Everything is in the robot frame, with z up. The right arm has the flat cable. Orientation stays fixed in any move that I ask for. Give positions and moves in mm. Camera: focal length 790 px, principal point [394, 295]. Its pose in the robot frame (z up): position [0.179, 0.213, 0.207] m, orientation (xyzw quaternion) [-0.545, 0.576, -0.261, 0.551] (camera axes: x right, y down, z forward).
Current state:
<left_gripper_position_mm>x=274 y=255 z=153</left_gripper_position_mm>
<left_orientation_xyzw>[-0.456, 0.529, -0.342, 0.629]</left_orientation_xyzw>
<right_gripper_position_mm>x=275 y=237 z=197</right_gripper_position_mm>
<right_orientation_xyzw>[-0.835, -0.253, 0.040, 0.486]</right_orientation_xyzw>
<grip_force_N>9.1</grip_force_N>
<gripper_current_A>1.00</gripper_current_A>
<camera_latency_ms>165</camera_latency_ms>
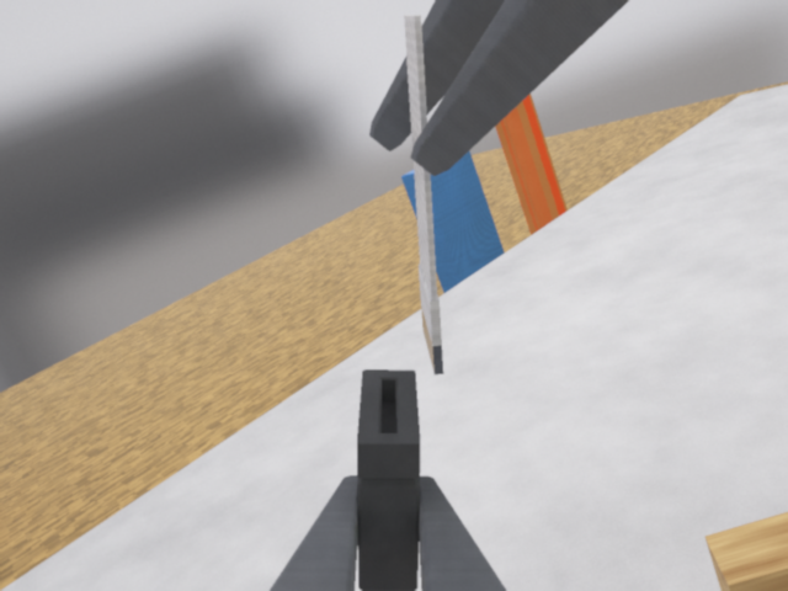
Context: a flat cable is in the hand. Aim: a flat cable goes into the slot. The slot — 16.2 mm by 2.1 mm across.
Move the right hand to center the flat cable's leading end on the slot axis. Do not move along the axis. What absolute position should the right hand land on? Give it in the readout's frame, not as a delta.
x=273 y=242 z=199
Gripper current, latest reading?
1.00 A
